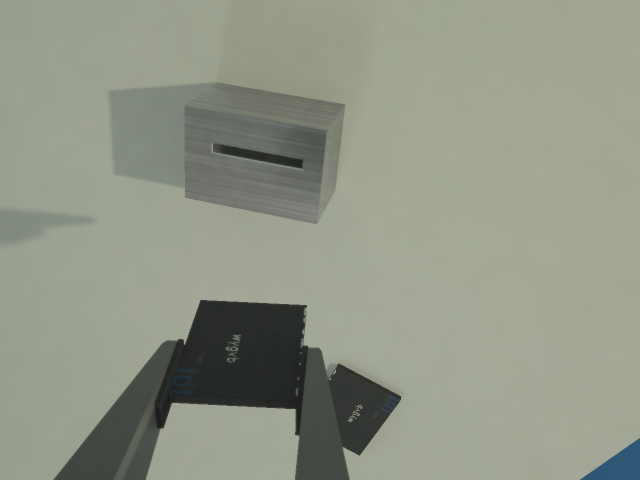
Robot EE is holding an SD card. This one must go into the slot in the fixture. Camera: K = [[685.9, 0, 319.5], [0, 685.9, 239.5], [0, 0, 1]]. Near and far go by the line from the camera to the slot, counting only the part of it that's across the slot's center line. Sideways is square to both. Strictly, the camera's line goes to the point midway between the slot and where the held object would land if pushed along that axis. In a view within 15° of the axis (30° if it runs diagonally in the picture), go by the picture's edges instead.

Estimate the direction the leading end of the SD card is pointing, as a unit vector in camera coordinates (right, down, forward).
[0.04, -0.47, 0.88]

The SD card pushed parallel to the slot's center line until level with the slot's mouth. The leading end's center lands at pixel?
[296, 233]

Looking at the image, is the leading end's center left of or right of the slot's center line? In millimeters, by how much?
right, 20.1 mm

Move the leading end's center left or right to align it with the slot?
left

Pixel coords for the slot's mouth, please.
[256, 156]

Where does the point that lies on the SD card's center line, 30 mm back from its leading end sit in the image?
[233, 395]

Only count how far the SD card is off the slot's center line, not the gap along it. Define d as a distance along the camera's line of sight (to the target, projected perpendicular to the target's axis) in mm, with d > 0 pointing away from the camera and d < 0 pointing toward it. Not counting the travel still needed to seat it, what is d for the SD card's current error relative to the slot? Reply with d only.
12.3

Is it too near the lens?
No

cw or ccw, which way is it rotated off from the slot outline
ccw

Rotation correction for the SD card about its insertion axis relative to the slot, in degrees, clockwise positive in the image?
+4

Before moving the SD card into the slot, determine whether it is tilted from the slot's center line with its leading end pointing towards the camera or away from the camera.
away

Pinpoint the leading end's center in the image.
[253, 305]

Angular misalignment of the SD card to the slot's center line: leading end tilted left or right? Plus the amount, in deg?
left, 9 degrees

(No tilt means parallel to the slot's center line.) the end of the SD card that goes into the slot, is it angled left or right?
left

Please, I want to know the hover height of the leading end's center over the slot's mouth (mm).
35.8 mm

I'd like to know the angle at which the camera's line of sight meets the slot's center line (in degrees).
29 degrees
